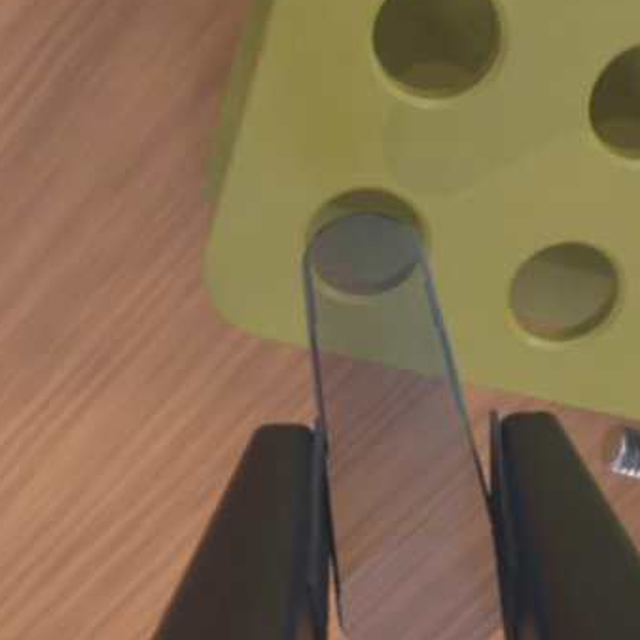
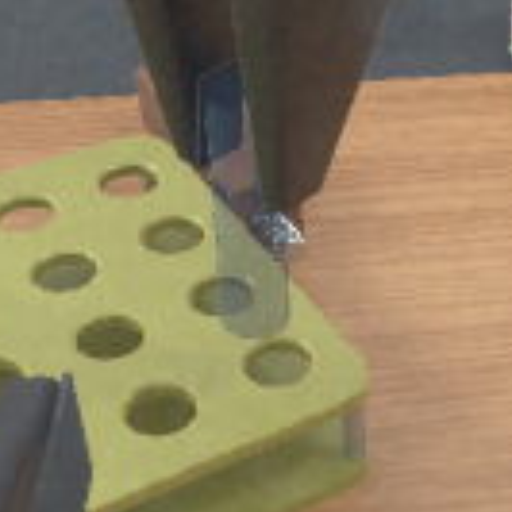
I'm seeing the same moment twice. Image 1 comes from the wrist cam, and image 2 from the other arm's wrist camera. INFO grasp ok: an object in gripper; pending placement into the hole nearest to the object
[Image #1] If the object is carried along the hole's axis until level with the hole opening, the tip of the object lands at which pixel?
(351, 197)
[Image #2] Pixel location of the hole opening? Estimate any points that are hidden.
(278, 361)
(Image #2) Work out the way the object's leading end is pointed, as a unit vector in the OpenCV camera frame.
[-0.05, 0.78, 0.63]
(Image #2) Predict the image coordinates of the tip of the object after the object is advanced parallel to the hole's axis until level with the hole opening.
(262, 380)
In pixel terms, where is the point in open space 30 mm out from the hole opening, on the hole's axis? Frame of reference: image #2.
(269, 253)
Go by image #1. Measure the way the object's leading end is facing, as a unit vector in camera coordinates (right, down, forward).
[-0.17, -0.59, 0.79]
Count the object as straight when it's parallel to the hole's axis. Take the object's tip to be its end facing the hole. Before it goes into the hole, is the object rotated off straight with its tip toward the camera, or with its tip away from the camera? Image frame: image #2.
It's rotated with its tip toward the camera.
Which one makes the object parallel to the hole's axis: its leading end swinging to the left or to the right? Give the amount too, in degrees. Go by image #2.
2° right
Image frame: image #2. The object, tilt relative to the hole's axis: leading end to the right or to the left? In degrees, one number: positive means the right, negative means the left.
-2
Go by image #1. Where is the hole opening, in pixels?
(365, 246)
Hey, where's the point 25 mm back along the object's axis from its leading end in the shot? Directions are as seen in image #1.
(387, 395)
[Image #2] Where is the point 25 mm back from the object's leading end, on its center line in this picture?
(250, 221)
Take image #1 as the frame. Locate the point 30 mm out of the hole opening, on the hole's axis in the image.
(391, 375)
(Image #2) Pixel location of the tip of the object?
(256, 320)
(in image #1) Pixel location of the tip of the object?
(364, 264)
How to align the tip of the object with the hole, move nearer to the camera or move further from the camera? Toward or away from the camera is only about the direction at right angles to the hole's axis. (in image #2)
Further
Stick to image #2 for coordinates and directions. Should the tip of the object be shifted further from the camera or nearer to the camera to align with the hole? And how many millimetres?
5.9 mm further
